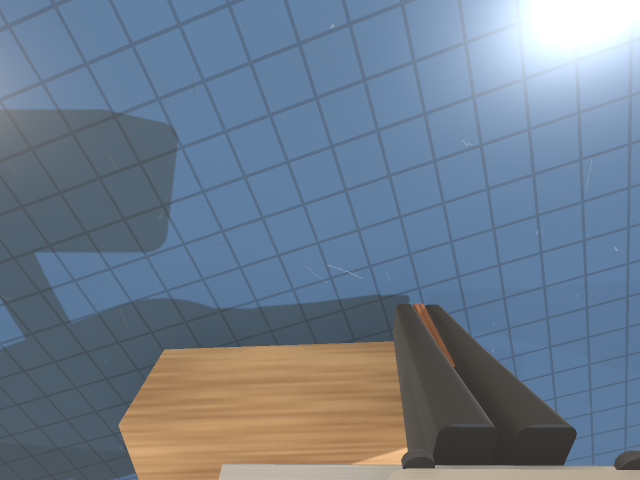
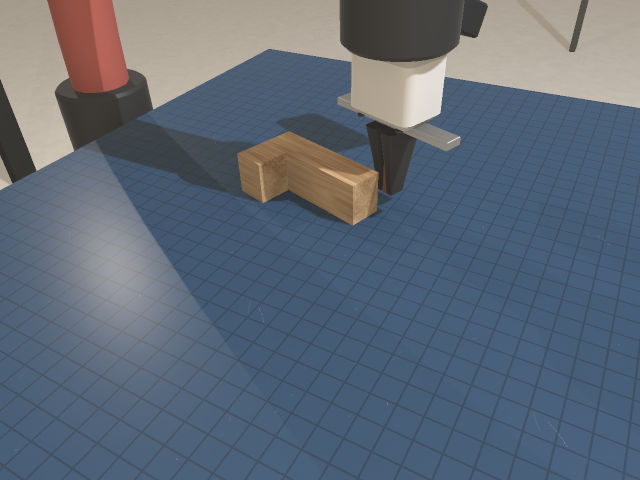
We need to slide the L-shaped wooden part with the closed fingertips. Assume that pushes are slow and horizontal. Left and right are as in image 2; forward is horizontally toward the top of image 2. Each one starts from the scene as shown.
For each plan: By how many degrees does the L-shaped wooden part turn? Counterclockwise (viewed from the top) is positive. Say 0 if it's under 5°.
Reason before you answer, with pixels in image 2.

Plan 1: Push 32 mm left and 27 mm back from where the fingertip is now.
Center of mass: (306, 174)
Path: (390, 189) to (347, 212)
Looking along the push, its line passes 49 mm left of the center of mass.
Pushing on the left turns it clockwise.
Answer: -30

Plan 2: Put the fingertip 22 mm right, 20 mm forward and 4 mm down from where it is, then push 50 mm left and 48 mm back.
Center of mass: (306, 174)
Path: (415, 180) to (352, 217)
Looking along the push, its line passes 52 mm left of the center of mass.
Pushing on the left turns it clockwise.
Answer: -28

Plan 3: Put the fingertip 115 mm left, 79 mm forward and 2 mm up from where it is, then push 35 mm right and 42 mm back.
Center of mass: (306, 174)
Path: (243, 141) to (282, 164)
The line of the push goes through the center of mass.
That leaves almost no lever to turn it.
Answer: 0

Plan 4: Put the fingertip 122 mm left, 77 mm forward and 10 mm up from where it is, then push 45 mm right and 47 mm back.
Center of mass: (306, 174)
Path: (233, 134) to (284, 160)
Looking along the push, its line passes 1 mm right of the center of mass.
That leaves almost no lever to turn it.
Answer: 0

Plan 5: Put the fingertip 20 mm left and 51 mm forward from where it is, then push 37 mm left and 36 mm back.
Center of mass: (306, 174)
Path: (357, 156) to (310, 180)
The line of the push goes through the center of mass.
That leaves almost no lever to turn it.
Answer: 0

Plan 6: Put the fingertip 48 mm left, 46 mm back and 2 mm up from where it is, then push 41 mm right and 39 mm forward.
Center of mass: (306, 174)
Path: (323, 225) to (380, 192)
Looking along the push, its line passes 51 mm right of the center of mass.
Pushing on the right turns it counterclockwise.
Answer: 33

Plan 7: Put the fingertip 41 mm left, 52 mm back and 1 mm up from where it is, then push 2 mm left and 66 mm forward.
Center of mass: (306, 174)
Path: (334, 232) to (329, 179)
Looking along the push, its line passes 17 mm right of the center of mass.
Pushing on the right turns it counterclockwise.
Answer: 39

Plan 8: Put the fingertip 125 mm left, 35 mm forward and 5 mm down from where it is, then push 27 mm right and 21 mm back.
Center of mass: (306, 174)
Path: (225, 175) to (258, 188)
Looking along the push, its line passes 22 mm right of the center of mass.
Pushing on the right turns it counterclockwise.
Answer: 10
